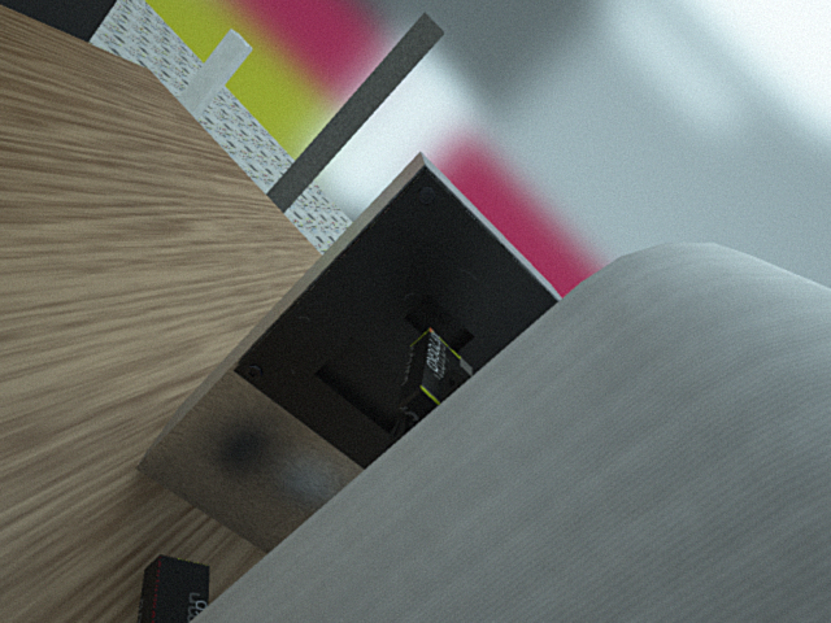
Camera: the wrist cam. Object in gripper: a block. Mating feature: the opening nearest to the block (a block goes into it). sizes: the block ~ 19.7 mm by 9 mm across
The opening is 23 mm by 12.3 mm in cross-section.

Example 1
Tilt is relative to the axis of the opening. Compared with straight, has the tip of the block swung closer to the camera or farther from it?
farther

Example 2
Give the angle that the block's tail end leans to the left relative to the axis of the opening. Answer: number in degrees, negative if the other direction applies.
5

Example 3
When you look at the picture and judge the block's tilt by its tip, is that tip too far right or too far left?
The tip is too far right.

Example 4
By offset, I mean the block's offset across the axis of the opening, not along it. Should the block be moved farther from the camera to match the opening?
No

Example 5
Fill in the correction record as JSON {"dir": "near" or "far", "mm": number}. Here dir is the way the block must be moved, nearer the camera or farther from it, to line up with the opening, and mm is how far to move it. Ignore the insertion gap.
{"dir": "near", "mm": 4.7}
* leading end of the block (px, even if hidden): (441, 355)
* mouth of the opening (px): (439, 327)
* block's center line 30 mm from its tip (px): (437, 401)
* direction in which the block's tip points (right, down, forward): [0.07, -0.35, 0.94]
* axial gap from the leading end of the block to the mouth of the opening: 11.8 mm
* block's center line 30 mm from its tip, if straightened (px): (448, 404)
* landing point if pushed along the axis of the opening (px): (439, 340)
